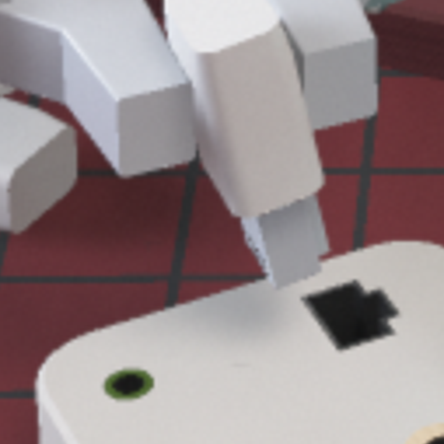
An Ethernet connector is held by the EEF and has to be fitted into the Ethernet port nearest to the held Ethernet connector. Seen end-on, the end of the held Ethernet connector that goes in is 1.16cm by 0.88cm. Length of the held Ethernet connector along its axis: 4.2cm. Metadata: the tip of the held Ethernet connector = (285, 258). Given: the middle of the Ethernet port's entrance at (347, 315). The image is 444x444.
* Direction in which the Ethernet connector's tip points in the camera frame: [0.09, 0.84, 0.53]
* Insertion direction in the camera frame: [-0.06, 0.88, 0.47]
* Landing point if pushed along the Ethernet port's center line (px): (288, 339)
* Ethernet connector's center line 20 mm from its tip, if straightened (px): (280, 136)
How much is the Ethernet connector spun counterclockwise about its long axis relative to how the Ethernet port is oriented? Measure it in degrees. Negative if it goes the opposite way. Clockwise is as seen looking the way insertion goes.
-3
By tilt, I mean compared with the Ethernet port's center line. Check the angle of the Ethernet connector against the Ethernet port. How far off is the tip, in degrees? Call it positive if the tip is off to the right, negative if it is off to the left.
+9°
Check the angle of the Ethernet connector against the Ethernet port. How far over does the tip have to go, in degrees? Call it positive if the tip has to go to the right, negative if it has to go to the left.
-9°
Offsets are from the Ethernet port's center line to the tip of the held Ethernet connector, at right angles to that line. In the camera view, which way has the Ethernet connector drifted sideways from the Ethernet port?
To the left
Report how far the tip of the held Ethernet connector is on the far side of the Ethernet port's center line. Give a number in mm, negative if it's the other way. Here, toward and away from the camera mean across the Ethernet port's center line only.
-4.4
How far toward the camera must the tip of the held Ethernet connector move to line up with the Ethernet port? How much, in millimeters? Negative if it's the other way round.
-4.4
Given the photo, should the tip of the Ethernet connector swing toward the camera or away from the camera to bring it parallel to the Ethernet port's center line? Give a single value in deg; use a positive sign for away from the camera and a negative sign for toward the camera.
-2
